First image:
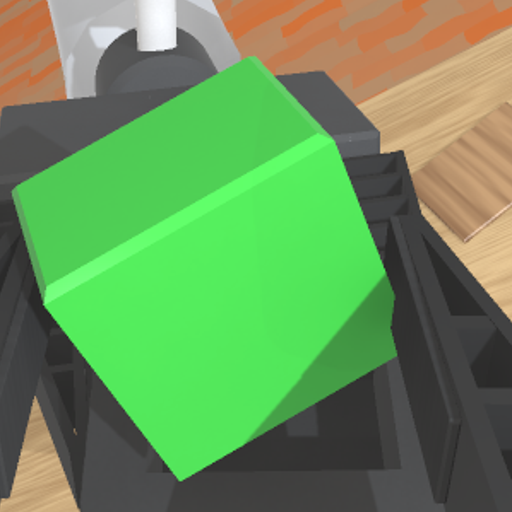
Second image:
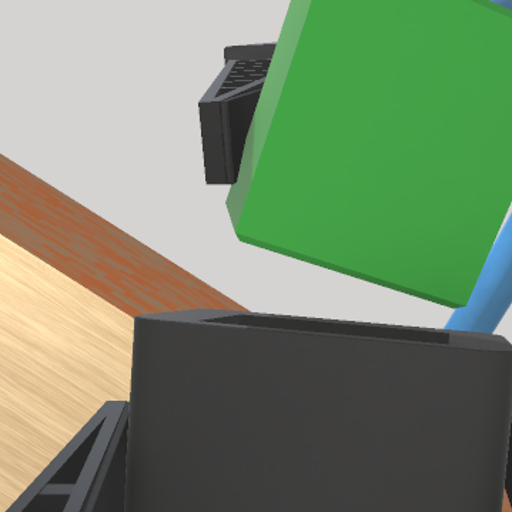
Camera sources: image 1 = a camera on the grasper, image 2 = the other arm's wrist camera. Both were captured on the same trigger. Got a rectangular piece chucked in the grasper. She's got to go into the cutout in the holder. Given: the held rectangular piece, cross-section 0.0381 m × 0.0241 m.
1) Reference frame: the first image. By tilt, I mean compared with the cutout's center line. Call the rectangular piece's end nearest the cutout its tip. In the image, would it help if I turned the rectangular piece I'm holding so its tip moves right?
No
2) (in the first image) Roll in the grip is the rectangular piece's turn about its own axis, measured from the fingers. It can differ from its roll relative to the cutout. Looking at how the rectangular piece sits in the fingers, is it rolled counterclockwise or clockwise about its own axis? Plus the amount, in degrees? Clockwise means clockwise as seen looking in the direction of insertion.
22° counterclockwise
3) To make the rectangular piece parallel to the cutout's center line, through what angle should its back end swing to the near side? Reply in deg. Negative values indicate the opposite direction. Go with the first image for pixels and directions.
+9
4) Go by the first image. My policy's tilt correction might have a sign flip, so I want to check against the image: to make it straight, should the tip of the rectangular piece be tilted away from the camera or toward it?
The tip should be tilted away from the camera.
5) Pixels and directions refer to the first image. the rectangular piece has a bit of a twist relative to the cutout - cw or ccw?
ccw
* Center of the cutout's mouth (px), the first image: (268, 394)
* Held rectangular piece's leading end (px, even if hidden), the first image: (267, 359)
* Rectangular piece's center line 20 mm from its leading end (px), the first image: (220, 276)
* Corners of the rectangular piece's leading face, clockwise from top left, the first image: (145, 368), (335, 259), (404, 349), (188, 474)
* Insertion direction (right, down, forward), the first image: [0.09, 0.66, 0.74]
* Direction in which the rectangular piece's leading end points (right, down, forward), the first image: [0.38, 0.72, 0.58]
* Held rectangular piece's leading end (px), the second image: (336, 258)
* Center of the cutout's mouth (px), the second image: (331, 327)
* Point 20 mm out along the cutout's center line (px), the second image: (341, 207)
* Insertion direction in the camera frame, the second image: [-0.08, 0.99, 0.08]
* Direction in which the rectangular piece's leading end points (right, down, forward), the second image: [-0.34, 0.90, 0.28]
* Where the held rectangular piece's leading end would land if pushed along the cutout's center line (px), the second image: (331, 327)
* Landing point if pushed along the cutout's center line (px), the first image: (268, 393)
